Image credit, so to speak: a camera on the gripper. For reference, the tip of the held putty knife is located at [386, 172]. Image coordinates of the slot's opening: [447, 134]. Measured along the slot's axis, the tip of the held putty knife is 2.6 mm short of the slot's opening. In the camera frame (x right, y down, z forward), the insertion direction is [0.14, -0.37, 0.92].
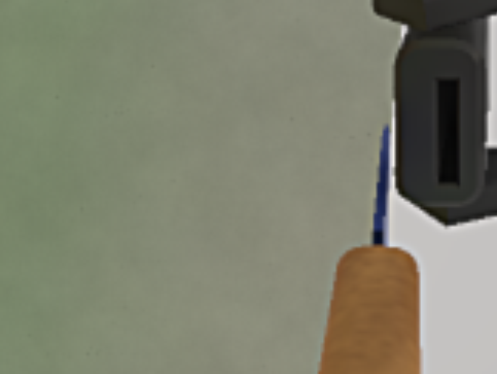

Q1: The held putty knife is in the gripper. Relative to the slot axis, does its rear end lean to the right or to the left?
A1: Right

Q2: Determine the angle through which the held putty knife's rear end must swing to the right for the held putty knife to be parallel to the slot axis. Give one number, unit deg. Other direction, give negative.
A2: -4.1

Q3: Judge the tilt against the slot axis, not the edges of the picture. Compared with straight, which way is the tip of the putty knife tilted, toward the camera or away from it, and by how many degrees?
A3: Away from the camera, 3.6°

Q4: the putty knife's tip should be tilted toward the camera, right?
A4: yes

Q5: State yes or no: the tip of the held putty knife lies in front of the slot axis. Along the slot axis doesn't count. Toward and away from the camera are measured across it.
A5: No

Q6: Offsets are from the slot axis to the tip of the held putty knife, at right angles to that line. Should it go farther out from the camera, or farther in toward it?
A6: Farther in toward the camera, 9 mm.
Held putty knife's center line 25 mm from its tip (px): [383, 217]
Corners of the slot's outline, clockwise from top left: [436, 81], [456, 81], [456, 185], [437, 185]
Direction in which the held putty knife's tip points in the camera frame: [0.06, -0.33, 0.94]
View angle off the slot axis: 17.8°
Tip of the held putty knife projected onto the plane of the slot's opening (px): [387, 167]
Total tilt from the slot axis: 5.4°
